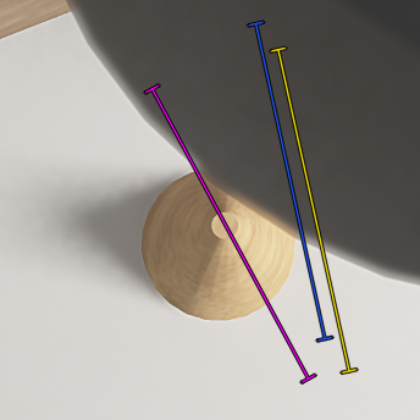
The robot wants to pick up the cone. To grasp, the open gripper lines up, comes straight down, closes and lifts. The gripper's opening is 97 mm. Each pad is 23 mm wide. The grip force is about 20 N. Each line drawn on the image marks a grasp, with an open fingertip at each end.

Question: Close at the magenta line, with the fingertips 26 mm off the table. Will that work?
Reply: Yes
